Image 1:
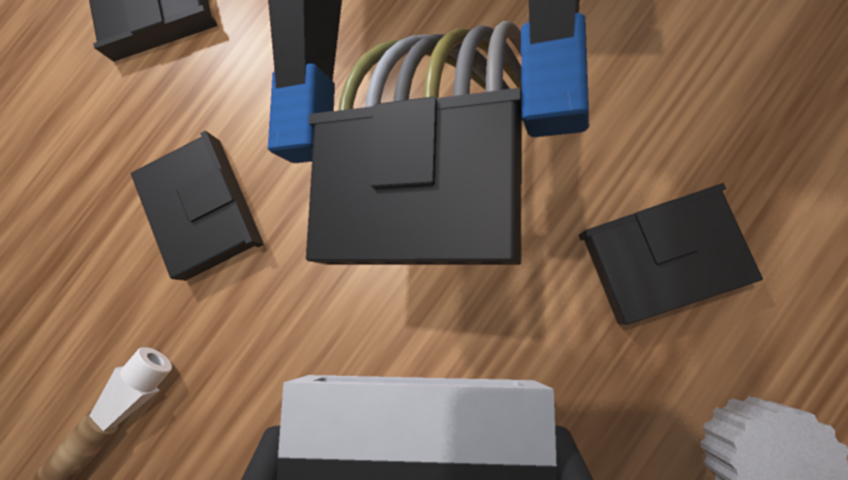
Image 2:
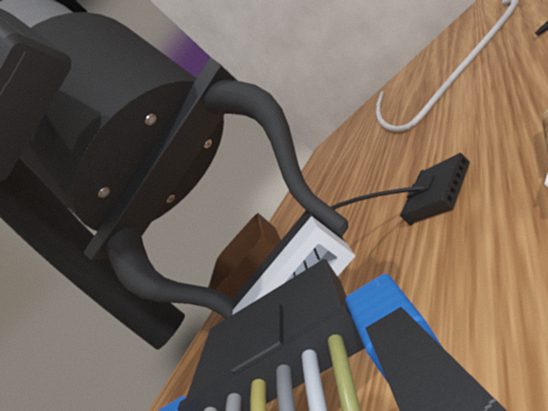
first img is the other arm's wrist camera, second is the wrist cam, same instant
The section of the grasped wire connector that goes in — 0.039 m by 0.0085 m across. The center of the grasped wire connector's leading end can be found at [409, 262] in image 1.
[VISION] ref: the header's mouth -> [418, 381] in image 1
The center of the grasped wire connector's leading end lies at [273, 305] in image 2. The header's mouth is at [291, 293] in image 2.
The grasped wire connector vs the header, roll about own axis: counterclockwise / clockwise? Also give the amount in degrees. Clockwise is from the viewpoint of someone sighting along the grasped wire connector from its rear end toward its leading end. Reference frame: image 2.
Clockwise, 18°

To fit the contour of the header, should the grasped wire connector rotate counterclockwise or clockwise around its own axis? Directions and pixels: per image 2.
Counterclockwise

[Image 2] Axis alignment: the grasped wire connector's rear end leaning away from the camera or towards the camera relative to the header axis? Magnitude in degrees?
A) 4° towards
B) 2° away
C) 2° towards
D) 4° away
C

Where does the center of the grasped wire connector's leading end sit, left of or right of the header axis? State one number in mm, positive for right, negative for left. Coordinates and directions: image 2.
-6

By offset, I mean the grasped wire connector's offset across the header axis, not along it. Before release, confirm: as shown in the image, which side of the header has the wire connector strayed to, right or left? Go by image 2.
Left

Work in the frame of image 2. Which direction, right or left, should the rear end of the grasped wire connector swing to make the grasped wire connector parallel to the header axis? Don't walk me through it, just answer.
Right

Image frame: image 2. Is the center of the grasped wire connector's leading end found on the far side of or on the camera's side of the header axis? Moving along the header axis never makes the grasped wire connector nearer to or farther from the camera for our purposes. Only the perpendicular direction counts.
Camera's side

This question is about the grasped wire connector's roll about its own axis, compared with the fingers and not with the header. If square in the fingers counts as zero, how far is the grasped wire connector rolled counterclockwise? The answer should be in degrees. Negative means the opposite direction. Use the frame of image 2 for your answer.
0
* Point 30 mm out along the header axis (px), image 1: [421, 230]
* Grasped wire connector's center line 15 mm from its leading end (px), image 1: [412, 182]
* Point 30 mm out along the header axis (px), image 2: [302, 349]
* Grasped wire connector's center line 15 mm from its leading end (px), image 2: [272, 337]
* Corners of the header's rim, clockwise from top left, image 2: [318, 242], [338, 258], [266, 340], [246, 326]
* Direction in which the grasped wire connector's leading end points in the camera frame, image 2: [0.02, -0.22, 0.98]
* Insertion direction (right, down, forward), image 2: [-0.04, -0.24, 0.97]
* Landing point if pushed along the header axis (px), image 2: [271, 272]
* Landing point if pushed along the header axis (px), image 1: [406, 386]

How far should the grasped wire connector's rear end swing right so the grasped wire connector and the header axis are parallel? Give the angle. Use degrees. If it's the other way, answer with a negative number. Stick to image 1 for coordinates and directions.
-1
